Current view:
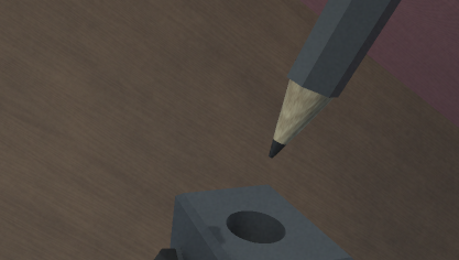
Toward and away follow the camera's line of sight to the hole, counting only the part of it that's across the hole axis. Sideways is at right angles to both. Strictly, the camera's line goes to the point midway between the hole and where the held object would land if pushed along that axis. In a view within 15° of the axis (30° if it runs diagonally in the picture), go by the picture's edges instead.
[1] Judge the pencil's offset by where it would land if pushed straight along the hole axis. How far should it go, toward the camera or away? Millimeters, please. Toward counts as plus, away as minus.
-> +2.6 mm
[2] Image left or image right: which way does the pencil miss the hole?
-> Image left
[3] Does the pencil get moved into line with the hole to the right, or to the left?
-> right
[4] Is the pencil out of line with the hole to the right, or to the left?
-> left
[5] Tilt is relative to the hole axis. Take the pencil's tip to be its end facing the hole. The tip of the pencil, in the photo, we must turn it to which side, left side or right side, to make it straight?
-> right
